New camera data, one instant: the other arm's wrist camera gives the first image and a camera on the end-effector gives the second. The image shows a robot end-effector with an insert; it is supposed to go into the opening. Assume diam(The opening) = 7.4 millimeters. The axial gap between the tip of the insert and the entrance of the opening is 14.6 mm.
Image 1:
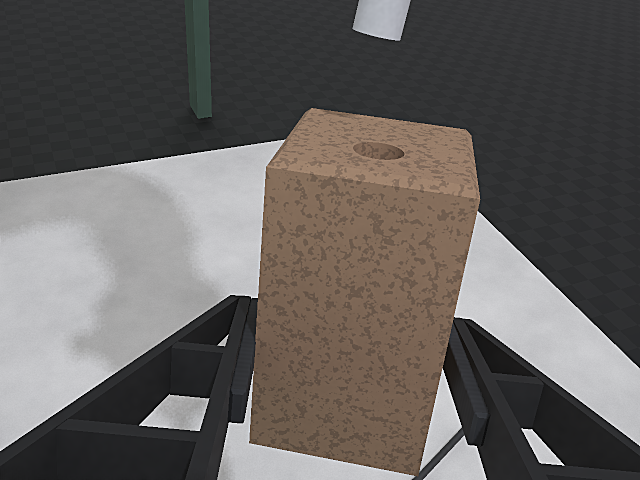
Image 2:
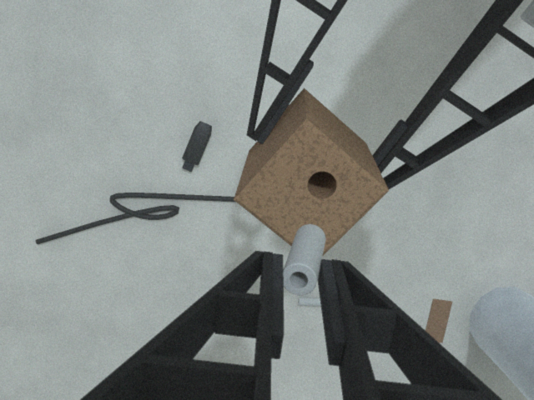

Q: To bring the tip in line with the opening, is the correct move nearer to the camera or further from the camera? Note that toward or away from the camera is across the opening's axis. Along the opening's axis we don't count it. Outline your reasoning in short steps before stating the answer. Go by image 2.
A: Image 2: tip at (310, 238), opening at (322, 185)
Image 1: tip at (376, 34), opening at (378, 150)
Let g be the gap along the axis, d the offset away from image 2's camera, and s the offset to the right in image 2
s ≈ -4.0 mm
In image 2 it looks 12.0 mm out along the axis: 0.33 g + 0.94 d + 0.04 s = 12.0
In image 1 it looks 16.5 mm out along the axis: 0.95 g + 0.22 d - 0.22 s = 16.5
Solving: g = 14.6 mm, d = 7.8 mm
So: Nearer
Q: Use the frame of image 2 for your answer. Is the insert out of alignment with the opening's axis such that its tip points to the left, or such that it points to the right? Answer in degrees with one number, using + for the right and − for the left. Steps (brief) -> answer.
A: Tip at (310, 238)
20 mm back along its center line: (299, 277)
If it were straight, that would be at (312, 279)
The difference has a component of 12.9 px to the left
At about 5.01 px/mm, that's 12.9 / 5.01 = 2.6 mm
Its rear end leans asin(2.6 / 20) = 7° that way, so its tip points to the right
So: 7
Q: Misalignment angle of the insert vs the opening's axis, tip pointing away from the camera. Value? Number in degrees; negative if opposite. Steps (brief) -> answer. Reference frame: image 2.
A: Tip at (310, 238)
20 mm back along its center line: (299, 277)
If it were straight, that would be at (312, 279)
The difference has a component of 3.1 px nearer to the camera
At about 4.44 px/mm, that's 3.1 / 4.44 = 0.7 mm
Its rear end leans asin(0.7 / 20) = 2° that way, so its tip points further from the camera
So: 2
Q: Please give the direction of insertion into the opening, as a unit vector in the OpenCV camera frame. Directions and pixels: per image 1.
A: [-0.09, 0.89, 0.45]
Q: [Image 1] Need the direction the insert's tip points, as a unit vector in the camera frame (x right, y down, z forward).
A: [-0.22, 0.89, 0.39]
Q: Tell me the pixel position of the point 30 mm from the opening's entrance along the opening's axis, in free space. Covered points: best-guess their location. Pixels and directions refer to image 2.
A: (328, 233)
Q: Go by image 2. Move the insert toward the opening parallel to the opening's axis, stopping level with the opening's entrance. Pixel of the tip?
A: (309, 215)
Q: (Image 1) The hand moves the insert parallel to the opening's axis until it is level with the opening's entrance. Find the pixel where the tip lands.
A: (363, 131)
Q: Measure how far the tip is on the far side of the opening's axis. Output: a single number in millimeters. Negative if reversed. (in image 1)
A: 8.4
